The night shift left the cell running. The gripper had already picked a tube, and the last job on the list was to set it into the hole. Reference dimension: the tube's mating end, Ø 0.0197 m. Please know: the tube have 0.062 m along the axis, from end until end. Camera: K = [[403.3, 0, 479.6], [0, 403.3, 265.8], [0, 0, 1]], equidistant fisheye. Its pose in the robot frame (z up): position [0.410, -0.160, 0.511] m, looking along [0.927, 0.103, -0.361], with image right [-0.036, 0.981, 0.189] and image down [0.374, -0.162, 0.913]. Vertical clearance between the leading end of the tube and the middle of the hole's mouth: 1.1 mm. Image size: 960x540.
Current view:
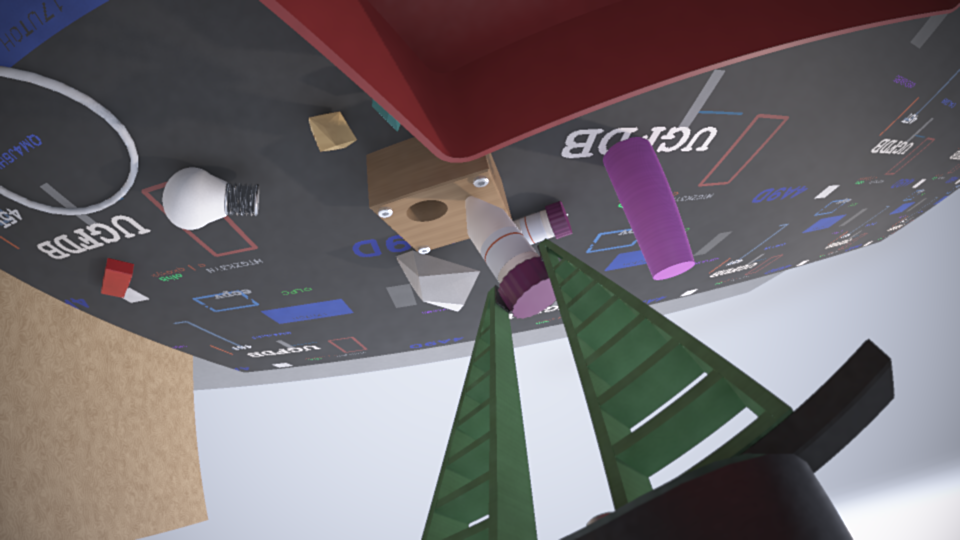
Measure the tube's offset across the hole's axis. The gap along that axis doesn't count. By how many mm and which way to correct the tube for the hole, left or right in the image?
21 mm left
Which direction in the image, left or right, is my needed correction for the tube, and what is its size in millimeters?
Left, 21 mm
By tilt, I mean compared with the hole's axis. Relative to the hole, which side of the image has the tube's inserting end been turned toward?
Left
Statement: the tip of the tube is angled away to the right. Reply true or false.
false
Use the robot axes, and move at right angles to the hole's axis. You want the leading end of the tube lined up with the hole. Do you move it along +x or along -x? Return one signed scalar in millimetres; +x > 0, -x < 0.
+6
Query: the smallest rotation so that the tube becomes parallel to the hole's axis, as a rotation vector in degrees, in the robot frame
[16, 15, 0]
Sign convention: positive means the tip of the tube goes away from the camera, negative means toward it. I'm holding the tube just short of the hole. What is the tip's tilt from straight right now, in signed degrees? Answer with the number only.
14
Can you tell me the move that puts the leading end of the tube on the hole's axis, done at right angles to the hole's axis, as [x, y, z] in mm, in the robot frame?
[6.1, -21.0, 0.0]
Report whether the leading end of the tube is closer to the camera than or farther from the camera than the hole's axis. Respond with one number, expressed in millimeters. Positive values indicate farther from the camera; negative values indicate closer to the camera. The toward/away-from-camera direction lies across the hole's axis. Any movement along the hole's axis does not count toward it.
-5
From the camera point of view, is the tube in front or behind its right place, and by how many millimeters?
In front, 5 mm
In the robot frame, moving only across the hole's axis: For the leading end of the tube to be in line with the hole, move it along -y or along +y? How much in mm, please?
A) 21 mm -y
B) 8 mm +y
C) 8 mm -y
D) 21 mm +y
A
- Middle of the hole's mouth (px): (427, 211)
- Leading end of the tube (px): (469, 200)
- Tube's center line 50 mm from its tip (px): (523, 275)
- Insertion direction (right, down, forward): [-0.19, -0.91, 0.36]
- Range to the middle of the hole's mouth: 19.8 cm
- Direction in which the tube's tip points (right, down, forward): [-0.45, -0.71, 0.54]
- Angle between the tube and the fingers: 39°
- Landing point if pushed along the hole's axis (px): (469, 198)
